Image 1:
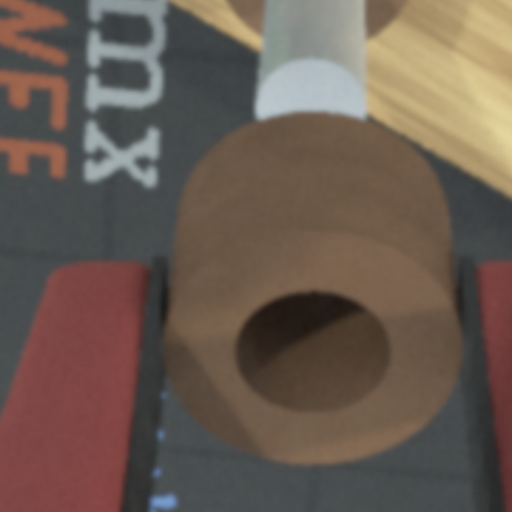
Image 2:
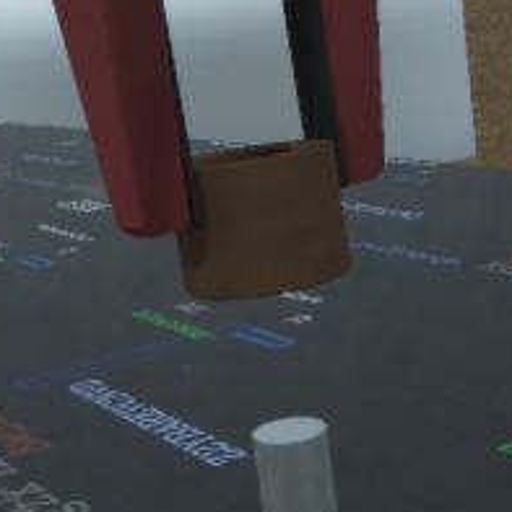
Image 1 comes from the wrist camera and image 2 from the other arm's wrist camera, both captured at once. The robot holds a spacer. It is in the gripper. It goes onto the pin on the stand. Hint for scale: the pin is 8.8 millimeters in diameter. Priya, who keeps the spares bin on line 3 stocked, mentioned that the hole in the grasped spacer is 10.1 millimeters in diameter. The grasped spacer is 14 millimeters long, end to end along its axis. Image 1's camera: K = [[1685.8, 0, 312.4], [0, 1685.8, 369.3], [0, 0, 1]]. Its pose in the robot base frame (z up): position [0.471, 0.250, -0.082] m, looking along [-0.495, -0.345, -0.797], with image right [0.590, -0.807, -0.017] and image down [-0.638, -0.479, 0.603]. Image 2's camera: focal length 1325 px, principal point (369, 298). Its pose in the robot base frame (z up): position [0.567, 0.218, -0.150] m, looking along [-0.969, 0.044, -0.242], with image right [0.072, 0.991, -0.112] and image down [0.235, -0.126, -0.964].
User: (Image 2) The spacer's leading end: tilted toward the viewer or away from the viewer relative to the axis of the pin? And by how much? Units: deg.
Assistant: 1 degree toward
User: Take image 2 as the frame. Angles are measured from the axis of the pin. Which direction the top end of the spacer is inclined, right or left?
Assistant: It is inclined to the left.
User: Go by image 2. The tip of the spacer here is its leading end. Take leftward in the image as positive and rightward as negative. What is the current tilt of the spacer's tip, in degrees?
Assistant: -2°
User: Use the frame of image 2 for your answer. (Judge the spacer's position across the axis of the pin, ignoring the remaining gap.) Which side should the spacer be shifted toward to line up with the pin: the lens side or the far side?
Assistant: the far side
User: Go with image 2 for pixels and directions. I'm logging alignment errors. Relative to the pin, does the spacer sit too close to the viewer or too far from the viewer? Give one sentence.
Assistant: It sits too close to the viewer.
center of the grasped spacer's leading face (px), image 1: (312, 226)
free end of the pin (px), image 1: (311, 108)
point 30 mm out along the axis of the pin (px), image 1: (303, 327)
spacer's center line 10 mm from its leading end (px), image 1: (312, 311)
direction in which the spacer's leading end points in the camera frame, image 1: [0.00, -0.63, 0.78]
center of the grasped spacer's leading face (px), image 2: (269, 279)
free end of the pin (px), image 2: (289, 430)
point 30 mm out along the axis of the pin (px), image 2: (255, 182)
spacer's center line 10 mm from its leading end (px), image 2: (255, 193)
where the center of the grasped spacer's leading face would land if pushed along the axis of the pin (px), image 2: (290, 432)
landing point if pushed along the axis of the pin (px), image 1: (316, 100)
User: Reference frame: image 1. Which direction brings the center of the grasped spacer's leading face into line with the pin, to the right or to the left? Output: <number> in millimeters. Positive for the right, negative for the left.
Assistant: -0.4
